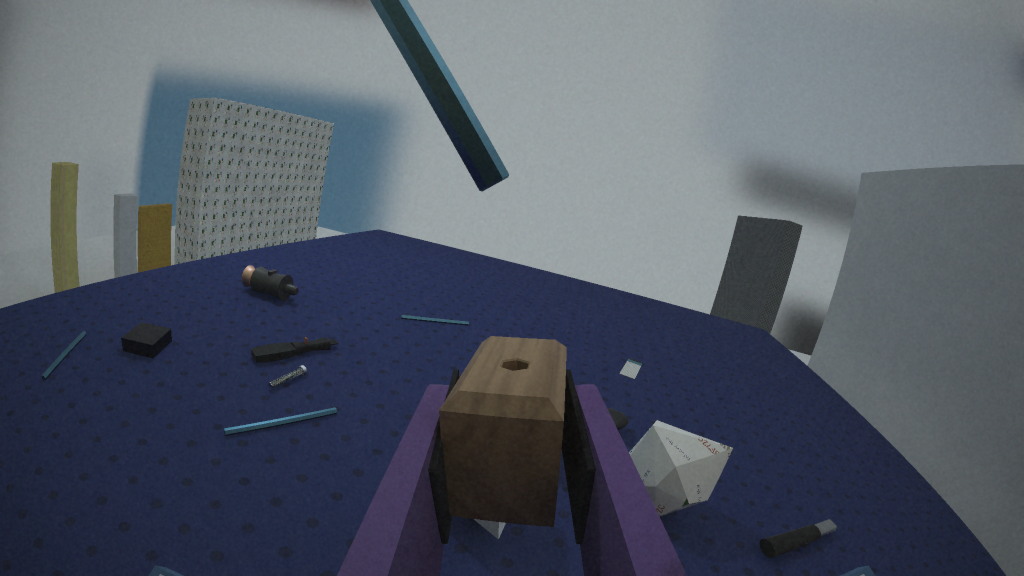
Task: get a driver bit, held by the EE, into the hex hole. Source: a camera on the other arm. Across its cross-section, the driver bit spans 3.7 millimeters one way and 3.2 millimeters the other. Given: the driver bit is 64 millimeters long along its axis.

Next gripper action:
Swing the driver bit's rear end 30° right and 3° to the far side, pivoting on its tip. Turn it 18° counterclockwise, as seen from its rear end. Shift the driver bit 2.6 mm right and 5.5 mm to the far side. Then guide it straight in.
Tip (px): (495, 184)
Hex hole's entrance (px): (515, 364)
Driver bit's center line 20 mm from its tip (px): (410, 36)
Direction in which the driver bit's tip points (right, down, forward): [0.48, 0.85, 0.24]
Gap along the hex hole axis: 23.1 mm
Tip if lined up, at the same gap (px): (518, 186)
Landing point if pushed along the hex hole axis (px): (494, 381)
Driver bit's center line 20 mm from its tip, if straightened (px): (498, 17)
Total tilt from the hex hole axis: 30°
